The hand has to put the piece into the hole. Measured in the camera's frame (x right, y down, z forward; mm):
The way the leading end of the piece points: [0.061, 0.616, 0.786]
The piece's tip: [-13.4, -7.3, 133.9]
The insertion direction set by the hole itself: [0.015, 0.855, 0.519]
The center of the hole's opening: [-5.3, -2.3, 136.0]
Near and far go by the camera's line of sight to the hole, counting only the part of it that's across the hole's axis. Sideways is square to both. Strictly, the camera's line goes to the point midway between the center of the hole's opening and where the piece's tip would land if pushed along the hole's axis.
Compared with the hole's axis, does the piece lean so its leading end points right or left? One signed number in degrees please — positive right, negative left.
4
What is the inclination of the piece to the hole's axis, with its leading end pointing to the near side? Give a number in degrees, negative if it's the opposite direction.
-20
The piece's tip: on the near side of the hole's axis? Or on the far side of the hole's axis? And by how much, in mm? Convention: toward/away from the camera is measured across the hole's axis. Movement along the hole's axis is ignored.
1 mm to the far side
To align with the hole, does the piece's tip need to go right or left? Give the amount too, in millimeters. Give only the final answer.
8 mm right
